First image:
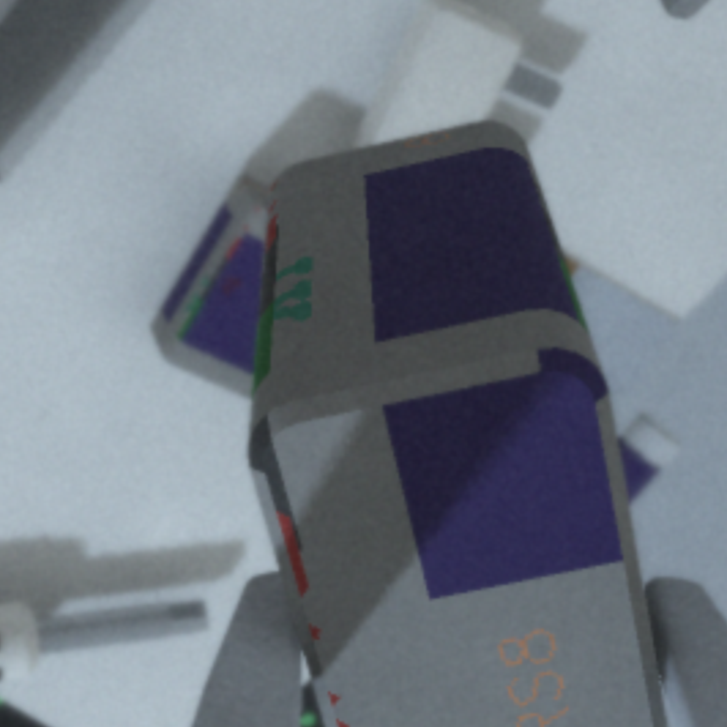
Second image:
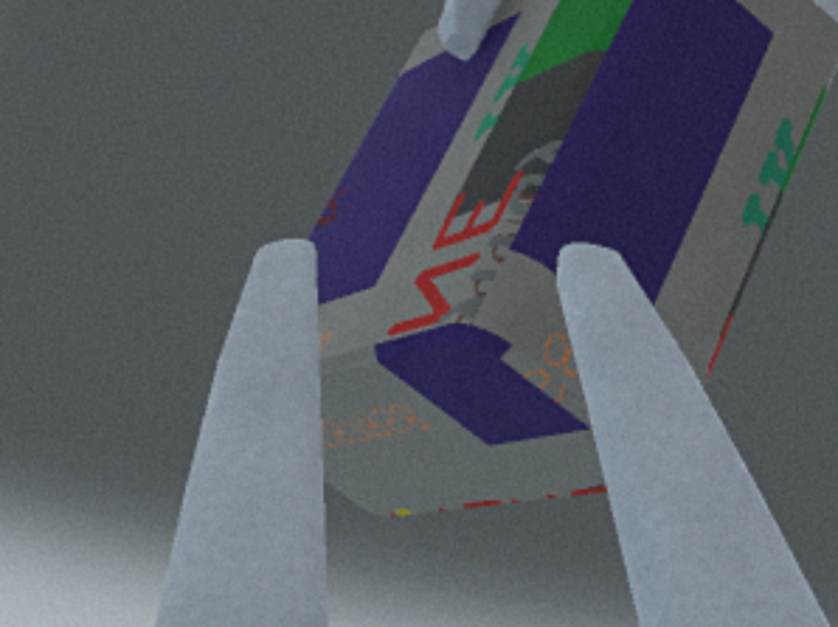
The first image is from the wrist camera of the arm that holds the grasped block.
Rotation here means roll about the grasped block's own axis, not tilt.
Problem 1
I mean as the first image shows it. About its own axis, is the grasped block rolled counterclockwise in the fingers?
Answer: Yes

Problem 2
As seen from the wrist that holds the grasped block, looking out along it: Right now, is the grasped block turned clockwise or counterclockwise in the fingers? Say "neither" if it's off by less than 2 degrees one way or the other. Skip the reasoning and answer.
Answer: Counterclockwise

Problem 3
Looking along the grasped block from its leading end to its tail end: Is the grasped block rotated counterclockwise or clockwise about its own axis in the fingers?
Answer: Clockwise
